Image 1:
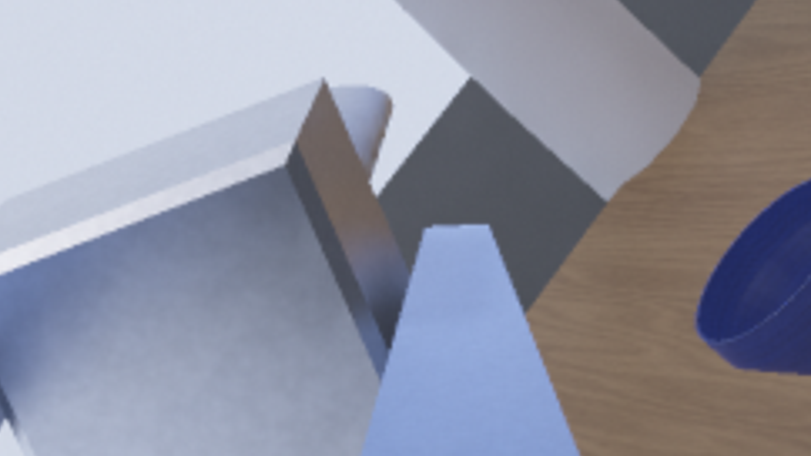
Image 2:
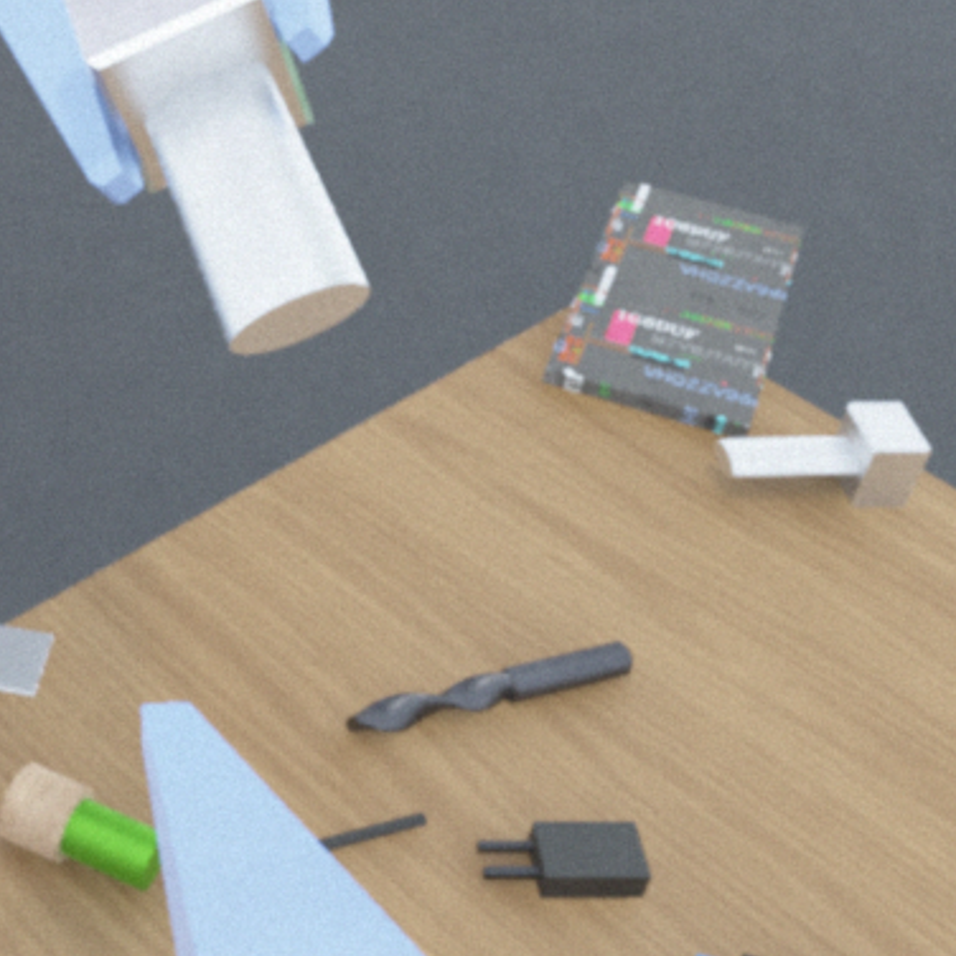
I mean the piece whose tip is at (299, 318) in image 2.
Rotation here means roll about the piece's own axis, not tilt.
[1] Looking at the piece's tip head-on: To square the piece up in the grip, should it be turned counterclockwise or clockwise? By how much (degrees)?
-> Counterclockwise, 18.3°
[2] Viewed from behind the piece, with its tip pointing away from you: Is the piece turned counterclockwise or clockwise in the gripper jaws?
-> Counterclockwise
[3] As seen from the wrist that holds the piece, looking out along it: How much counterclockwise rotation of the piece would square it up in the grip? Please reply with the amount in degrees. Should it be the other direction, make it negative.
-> -18.3
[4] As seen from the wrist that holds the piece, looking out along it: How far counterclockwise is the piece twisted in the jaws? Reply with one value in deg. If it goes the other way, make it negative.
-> +18.3
